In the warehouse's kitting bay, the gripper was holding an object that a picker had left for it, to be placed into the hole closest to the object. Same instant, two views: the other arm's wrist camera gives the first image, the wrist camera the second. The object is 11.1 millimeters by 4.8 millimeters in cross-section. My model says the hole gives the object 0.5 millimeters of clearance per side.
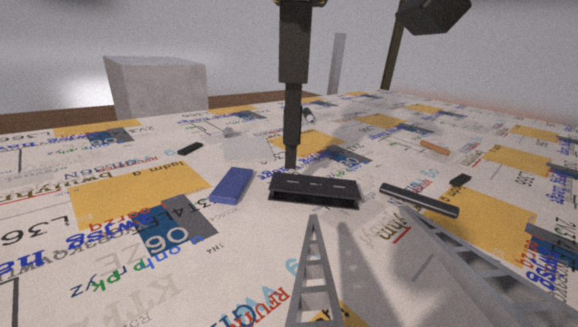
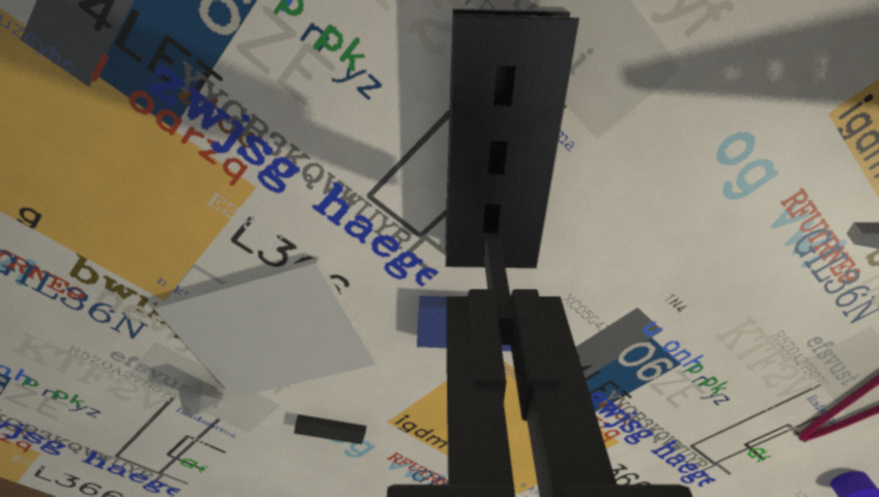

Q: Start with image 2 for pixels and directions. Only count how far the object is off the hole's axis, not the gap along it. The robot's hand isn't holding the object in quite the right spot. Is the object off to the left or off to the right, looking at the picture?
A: It's off to the left.

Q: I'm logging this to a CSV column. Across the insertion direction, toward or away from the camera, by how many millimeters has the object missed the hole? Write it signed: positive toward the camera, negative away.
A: -3.6

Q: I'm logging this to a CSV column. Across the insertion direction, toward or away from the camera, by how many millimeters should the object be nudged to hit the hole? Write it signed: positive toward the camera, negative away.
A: 3.6

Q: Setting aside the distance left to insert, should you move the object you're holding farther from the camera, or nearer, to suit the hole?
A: Nearer

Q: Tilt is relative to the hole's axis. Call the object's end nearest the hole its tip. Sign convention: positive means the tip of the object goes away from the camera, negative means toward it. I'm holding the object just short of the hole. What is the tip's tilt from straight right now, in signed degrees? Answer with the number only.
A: -2

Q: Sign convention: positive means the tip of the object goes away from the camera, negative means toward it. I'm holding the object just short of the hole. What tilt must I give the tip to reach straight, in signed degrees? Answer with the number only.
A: 2
